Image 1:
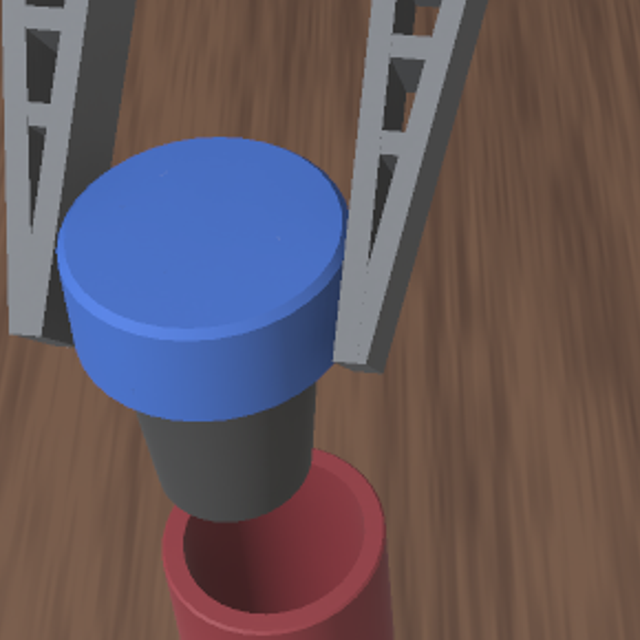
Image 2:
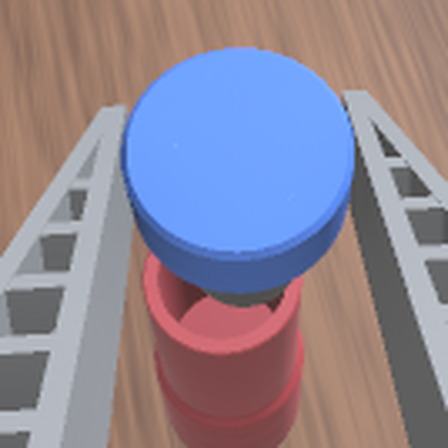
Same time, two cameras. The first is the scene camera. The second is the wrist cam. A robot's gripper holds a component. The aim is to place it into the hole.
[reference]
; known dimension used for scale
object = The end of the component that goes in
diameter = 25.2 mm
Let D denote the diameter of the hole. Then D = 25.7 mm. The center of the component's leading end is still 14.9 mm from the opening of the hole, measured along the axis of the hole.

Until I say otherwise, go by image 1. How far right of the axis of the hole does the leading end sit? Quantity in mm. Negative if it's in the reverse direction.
-3.7
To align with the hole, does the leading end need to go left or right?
Right
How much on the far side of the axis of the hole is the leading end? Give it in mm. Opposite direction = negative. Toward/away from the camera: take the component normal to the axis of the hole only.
+3.1
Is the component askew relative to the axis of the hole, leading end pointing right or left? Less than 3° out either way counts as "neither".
neither
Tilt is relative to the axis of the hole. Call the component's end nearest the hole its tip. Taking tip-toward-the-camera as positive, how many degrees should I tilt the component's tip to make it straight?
-2 degrees
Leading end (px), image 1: (235, 459)
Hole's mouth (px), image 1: (274, 533)
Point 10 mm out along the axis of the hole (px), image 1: (268, 492)
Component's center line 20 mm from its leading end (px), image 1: (222, 361)
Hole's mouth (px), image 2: (222, 274)
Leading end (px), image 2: (244, 251)
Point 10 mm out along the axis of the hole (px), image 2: (220, 254)
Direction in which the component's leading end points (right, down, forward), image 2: [0.01, 0.54, 0.84]
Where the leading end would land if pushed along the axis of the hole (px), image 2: (245, 281)
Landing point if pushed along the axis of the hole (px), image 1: (245, 521)
